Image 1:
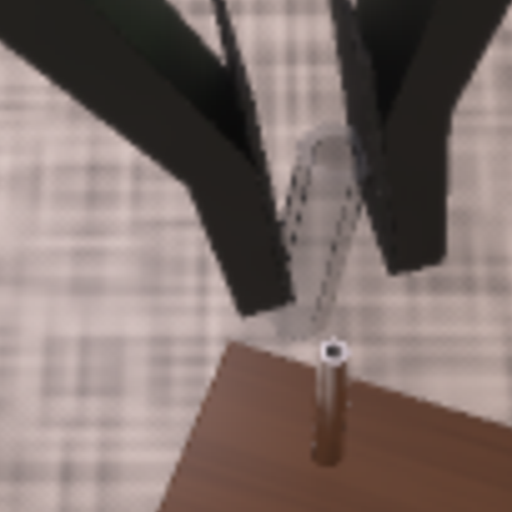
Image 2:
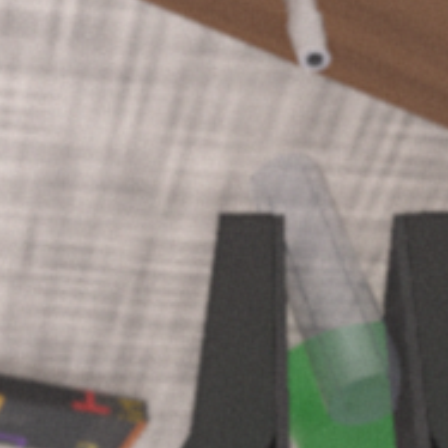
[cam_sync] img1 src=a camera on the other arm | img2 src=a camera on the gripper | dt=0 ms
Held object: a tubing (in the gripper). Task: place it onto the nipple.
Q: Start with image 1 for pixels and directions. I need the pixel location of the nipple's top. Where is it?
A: (334, 351)
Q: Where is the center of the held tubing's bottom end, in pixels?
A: (296, 310)
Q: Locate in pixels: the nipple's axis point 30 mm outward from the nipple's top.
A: (343, 220)
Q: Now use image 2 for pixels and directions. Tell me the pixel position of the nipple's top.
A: (314, 59)
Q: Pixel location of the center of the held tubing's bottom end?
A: (284, 178)
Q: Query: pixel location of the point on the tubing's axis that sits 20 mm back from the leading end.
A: (337, 316)
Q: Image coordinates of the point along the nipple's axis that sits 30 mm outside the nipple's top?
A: (360, 250)
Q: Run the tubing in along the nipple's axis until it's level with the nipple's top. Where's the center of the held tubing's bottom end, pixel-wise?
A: (265, 80)
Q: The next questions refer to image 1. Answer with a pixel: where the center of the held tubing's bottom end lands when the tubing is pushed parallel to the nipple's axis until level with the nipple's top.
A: (294, 378)
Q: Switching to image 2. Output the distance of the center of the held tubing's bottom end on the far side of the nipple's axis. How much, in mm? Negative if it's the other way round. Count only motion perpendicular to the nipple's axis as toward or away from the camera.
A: 2
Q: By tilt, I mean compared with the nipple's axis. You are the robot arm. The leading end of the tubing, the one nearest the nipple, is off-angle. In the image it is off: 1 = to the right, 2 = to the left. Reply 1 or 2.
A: 2
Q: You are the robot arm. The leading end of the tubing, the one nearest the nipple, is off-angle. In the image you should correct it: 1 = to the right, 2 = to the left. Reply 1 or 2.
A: 1
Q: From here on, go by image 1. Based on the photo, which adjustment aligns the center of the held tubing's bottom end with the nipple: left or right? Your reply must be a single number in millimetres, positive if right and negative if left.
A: 5
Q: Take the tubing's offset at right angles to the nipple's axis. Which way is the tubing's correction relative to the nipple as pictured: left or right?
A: Right
